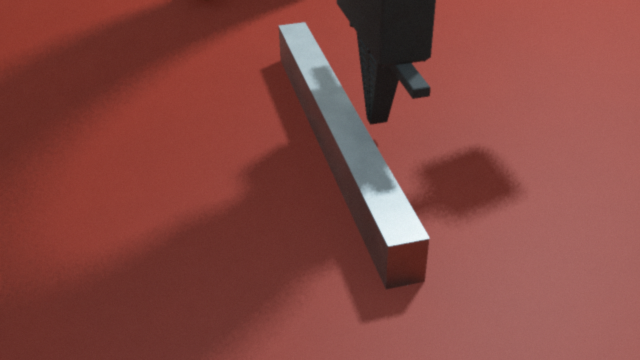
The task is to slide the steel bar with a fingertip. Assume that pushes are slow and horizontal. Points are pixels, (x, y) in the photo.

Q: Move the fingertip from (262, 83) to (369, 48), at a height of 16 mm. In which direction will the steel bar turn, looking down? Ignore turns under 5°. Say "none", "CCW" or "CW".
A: CW
